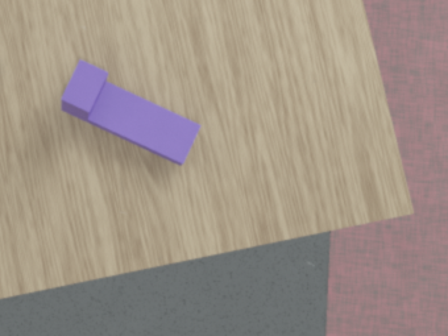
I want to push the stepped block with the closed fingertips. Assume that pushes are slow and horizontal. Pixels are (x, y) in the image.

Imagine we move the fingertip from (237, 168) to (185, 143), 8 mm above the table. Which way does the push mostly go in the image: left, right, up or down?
left

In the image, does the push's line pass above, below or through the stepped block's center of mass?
Through it

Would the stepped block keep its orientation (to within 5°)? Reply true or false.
true
